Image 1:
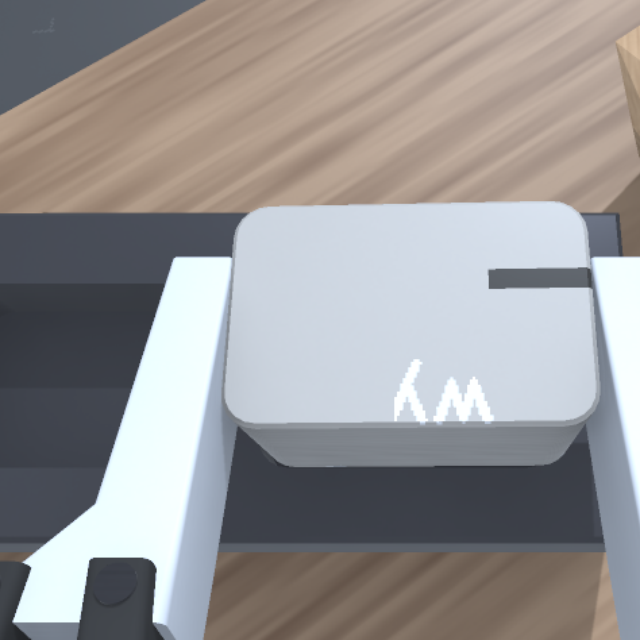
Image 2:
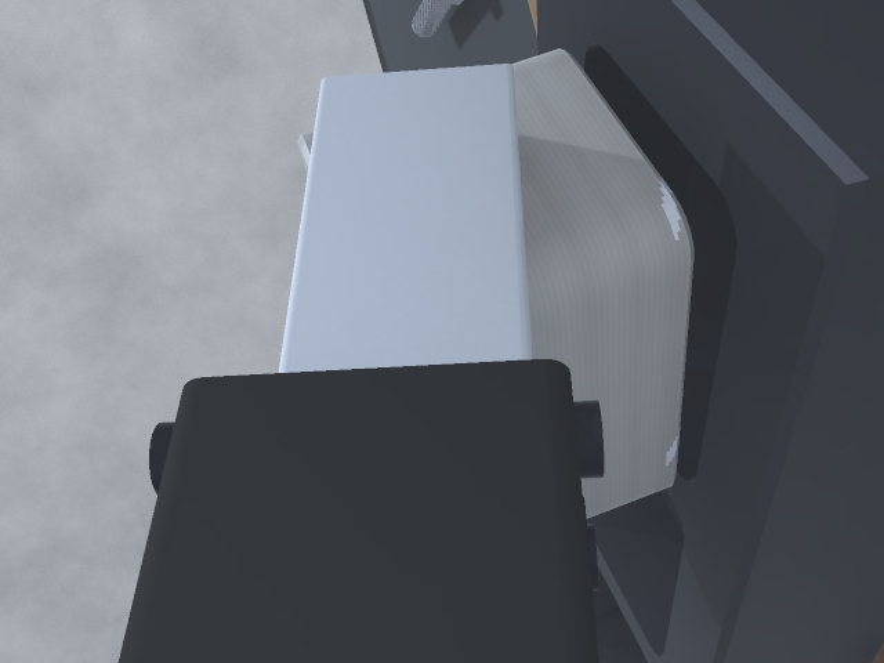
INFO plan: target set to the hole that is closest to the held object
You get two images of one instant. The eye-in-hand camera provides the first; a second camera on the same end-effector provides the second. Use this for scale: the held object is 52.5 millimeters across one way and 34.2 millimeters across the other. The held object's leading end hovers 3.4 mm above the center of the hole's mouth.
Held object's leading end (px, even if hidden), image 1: (417, 371)
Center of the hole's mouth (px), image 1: (407, 372)
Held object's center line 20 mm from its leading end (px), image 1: (412, 335)
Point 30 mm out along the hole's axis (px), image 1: (406, 321)
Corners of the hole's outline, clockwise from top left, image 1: (267, 283), (547, 283), (557, 467), (256, 467)
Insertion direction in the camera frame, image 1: [0.00, 0.32, 0.95]
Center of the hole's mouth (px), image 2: (642, 278)
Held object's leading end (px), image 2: (621, 282)
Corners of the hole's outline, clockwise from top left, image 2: (584, 25), (743, 216), (692, 497), (580, 317)
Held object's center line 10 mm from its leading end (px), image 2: (546, 309)
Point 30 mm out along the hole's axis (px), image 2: (418, 358)
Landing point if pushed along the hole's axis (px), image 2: (646, 273)
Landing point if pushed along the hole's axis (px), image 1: (416, 375)
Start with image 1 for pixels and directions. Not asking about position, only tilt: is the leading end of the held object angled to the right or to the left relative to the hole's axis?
Right
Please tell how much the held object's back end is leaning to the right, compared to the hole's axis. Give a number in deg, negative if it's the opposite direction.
-2.4
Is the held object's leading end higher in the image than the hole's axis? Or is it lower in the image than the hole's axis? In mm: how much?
Lower, 0.7 mm
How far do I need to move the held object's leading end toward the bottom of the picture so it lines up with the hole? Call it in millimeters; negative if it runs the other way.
-0.7
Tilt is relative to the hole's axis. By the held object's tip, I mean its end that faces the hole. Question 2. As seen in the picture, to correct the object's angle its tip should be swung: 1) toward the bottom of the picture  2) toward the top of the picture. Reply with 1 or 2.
2
